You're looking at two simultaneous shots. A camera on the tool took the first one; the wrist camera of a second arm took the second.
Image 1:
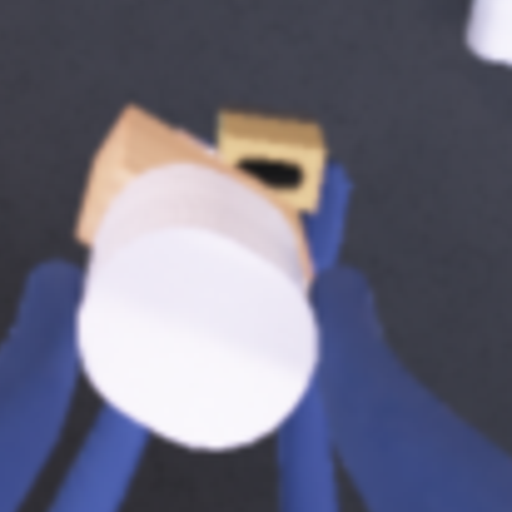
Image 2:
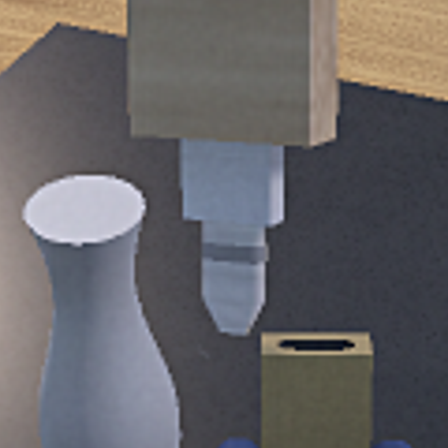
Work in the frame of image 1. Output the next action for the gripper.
Tilt the held insert's tail end 2.2° toward the bottom of the picture, pivoting on its leading end. Twist it 23.2° anticlockwise, as seen from its tail end. Shift the held insert 9 mm to the right and 3 mm toward the bottom of the picture. Then guide it straight in.
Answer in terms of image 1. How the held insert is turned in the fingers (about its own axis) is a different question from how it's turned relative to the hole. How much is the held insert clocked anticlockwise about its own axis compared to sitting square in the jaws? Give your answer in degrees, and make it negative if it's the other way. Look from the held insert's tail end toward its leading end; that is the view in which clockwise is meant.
-30.7
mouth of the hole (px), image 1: (269, 173)
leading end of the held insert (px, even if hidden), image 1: (195, 147)
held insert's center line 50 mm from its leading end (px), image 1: (196, 242)
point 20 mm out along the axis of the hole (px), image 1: (274, 215)
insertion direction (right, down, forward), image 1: [0.04, -0.29, 0.96]
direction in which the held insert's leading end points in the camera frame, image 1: [0.03, -0.25, 0.97]
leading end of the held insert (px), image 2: (234, 332)
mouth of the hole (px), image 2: (316, 344)
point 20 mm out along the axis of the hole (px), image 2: (318, 174)
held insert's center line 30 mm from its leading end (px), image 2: (232, 72)
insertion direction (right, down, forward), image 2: [0.00, 0.93, 0.36]
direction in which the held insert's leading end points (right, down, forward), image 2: [0.00, 0.95, 0.32]
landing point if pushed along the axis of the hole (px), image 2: (234, 338)
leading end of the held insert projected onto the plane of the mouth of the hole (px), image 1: (195, 146)
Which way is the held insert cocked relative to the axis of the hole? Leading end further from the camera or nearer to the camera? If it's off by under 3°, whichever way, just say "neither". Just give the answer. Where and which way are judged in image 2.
neither
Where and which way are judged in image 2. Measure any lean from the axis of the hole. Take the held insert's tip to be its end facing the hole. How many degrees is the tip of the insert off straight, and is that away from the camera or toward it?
2.2°, toward the camera
